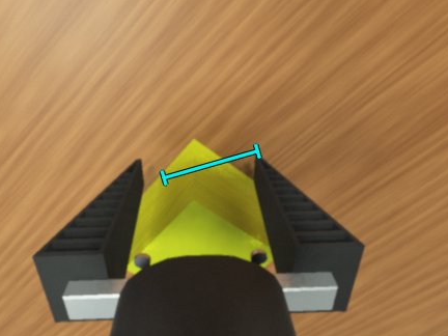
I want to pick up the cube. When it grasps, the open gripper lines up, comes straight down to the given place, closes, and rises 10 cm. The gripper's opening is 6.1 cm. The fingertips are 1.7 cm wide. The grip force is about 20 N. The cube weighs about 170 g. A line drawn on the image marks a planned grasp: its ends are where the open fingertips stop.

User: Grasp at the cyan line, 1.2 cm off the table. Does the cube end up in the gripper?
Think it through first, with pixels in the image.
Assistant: Open fingertips: (163, 177) and (257, 151)
Way in: a finger hits the cube at (155, 237).
Answer: No
